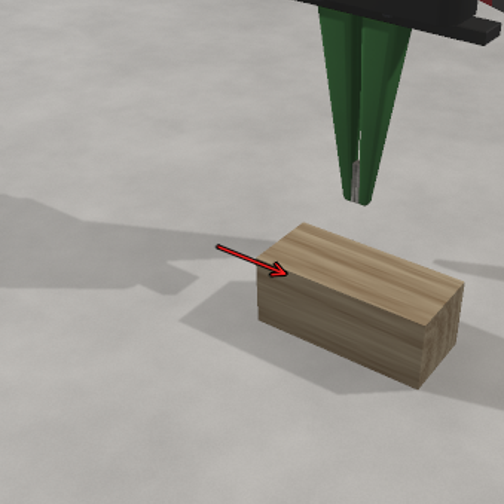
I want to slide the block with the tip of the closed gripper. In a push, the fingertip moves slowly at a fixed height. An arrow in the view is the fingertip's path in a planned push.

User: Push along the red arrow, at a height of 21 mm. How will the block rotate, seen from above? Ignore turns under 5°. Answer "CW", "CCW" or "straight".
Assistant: straight
